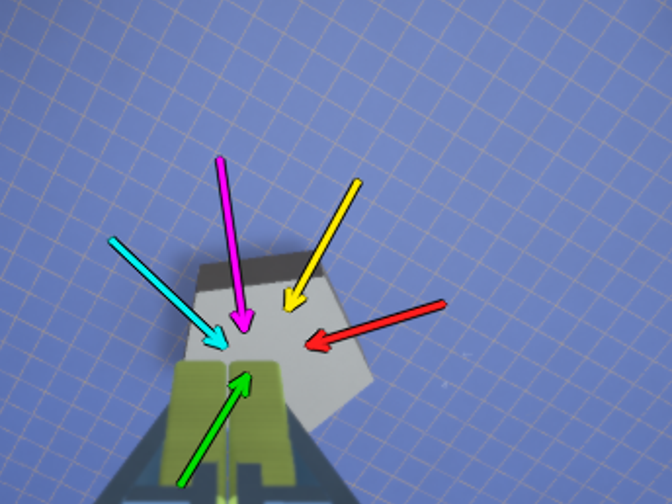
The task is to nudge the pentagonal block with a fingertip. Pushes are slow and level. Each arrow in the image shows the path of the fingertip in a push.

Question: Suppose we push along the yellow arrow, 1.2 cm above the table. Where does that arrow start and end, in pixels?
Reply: From (357, 182) to (288, 308)

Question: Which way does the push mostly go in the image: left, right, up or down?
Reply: down

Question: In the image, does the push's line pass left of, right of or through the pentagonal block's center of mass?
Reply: Through it

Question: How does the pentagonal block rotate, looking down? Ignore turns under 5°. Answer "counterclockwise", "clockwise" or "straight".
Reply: straight
